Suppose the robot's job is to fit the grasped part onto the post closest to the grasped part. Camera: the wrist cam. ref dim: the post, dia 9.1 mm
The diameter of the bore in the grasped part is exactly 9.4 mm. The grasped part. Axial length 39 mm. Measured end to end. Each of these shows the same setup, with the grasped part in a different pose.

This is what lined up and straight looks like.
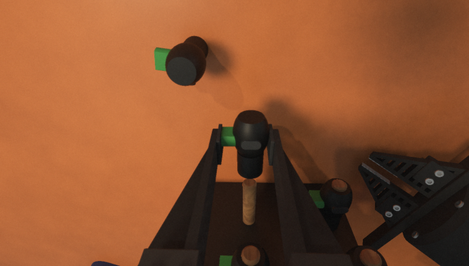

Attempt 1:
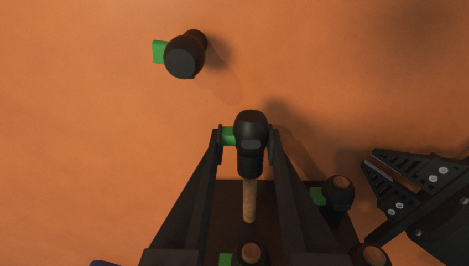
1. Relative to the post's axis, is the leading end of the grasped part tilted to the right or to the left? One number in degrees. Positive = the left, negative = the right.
-0.1
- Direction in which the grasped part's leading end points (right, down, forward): [0.02, 0.84, 0.55]

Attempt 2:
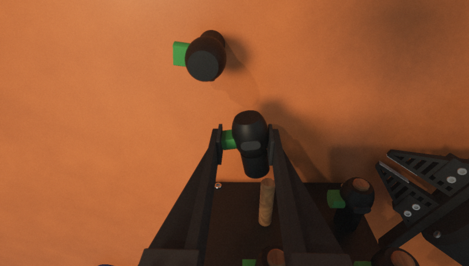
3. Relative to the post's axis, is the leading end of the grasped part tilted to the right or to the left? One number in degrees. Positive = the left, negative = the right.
-9.4
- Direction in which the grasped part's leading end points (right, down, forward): [0.19, 0.80, 0.57]

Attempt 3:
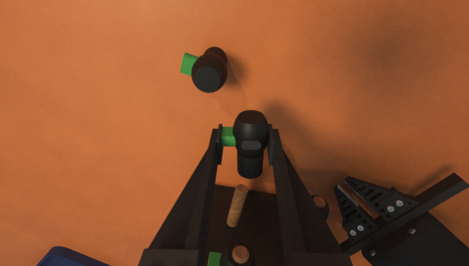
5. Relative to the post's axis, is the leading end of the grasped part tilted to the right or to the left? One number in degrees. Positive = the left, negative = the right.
-11.1
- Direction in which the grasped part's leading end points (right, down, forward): [0.02, 0.82, 0.58]

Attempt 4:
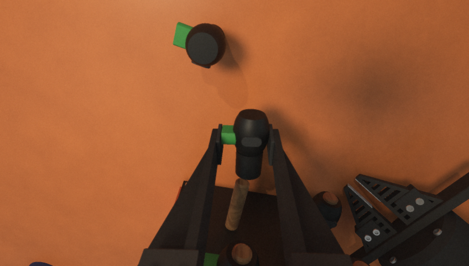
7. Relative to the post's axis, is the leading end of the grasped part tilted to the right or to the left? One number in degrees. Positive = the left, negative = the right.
-8.6
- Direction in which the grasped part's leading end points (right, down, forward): [-0.03, 0.87, 0.49]

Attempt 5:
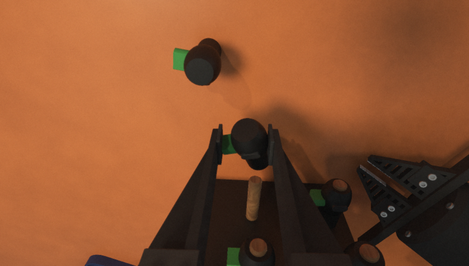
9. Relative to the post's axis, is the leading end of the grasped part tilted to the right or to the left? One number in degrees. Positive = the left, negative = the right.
-13.2
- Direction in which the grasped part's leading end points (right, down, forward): [0.27, 0.49, 0.83]

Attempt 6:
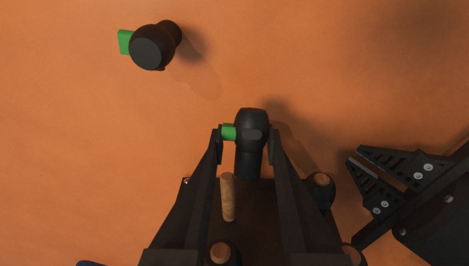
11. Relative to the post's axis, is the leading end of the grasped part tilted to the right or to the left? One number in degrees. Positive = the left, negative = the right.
5.6
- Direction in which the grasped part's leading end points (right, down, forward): [-0.08, 0.96, 0.26]

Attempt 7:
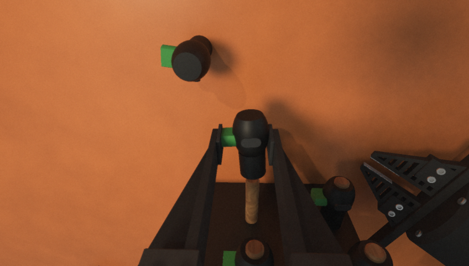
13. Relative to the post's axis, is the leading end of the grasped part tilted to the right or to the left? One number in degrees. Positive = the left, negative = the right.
-4.0
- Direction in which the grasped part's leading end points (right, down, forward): [0.09, 0.86, 0.50]
